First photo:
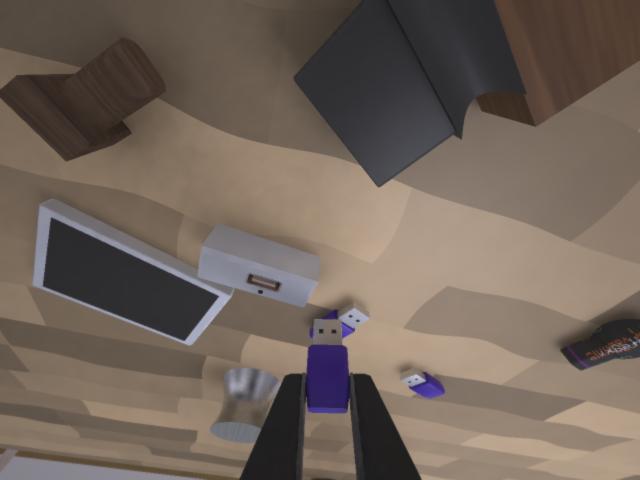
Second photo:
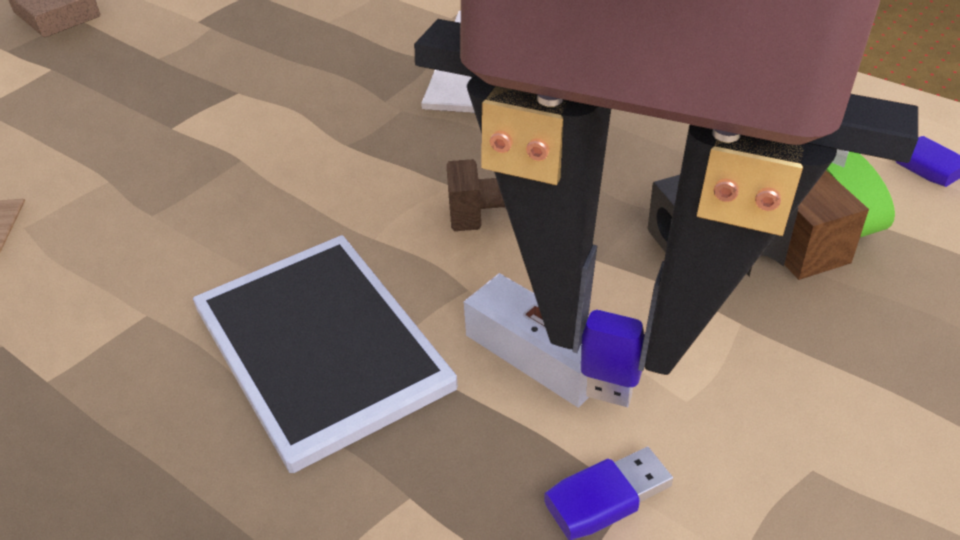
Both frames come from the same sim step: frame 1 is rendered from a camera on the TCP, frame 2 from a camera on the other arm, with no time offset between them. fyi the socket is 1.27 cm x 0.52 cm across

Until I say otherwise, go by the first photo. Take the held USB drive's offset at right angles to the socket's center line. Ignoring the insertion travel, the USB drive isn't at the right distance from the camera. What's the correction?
Bring it closer to the camera.

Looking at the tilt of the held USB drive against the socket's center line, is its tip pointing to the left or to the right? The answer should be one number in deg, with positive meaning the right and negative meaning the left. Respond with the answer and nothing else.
-2

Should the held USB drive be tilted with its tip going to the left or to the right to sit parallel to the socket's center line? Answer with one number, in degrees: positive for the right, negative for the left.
2

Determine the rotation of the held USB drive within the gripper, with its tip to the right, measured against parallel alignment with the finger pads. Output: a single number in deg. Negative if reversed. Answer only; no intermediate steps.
1

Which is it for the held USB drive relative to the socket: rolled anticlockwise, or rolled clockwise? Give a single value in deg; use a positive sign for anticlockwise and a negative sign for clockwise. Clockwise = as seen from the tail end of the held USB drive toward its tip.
22

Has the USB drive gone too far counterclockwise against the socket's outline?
Yes

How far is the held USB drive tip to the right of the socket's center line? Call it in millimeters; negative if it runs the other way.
28.8

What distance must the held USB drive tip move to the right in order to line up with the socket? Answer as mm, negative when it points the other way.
-28.8

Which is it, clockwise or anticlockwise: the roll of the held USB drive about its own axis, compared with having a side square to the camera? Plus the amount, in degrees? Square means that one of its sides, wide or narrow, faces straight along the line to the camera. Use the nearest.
clockwise, 1°

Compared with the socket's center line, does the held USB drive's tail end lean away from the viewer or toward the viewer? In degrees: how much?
away, 6°
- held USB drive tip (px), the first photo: (327, 321)
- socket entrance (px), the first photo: (263, 282)
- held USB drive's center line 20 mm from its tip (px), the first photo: (327, 369)
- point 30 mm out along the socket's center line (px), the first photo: (240, 356)
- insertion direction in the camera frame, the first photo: [0.04, -0.57, 0.82]
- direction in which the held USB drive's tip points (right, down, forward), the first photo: [0.02, -0.66, 0.75]
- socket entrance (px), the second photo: (545, 319)
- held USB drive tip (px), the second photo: (609, 395)
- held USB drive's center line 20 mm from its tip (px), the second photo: (612, 354)
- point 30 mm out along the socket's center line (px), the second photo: (546, 245)
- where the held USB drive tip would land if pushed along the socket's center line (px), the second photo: (609, 396)
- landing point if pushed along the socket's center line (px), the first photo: (327, 320)

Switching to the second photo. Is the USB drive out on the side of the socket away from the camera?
No

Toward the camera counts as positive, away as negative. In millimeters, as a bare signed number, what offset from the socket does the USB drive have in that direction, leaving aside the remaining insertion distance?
28.4
